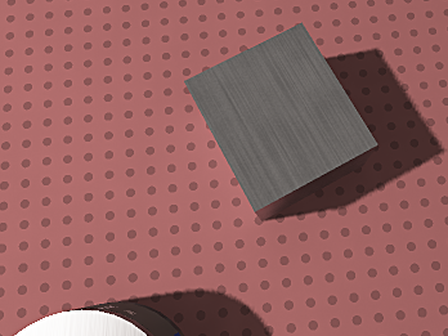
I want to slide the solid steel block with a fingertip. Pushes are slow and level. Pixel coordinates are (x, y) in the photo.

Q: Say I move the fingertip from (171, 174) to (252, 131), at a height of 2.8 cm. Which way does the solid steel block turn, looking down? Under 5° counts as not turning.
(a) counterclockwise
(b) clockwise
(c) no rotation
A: c
